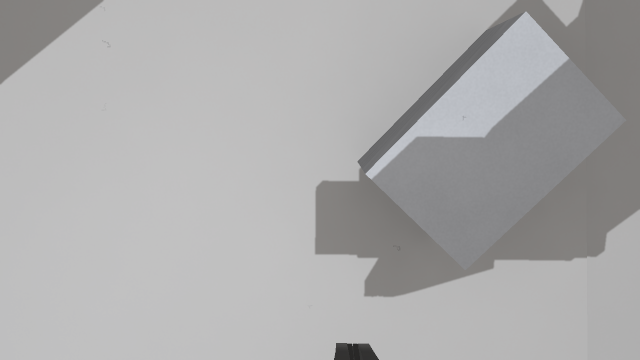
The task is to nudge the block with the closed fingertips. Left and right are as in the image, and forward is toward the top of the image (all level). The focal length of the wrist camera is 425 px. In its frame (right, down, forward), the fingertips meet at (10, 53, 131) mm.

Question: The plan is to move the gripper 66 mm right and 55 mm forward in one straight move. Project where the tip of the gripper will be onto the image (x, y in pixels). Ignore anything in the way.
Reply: (586, 173)

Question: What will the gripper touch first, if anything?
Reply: The block
